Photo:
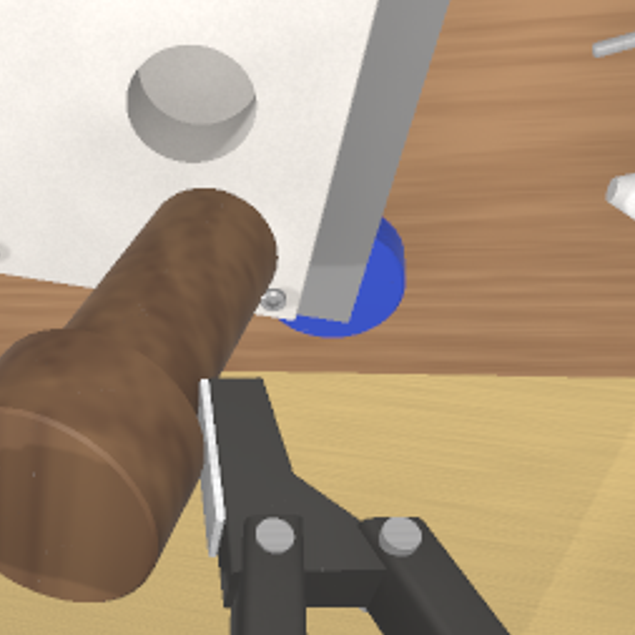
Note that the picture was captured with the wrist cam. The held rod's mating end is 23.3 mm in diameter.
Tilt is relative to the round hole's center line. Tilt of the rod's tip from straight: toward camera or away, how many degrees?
Away, 5°

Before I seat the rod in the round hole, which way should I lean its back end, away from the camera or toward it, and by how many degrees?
Away from the camera, by 5 degrees.

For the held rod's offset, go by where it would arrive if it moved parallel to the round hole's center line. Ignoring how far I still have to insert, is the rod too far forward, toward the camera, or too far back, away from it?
It's too far back.

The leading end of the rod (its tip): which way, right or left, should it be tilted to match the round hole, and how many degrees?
Left, 13°

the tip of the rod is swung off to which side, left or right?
right

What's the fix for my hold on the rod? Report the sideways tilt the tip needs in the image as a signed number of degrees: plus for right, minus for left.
-13°

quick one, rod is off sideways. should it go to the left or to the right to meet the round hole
to the left

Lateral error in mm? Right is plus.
9.3 mm
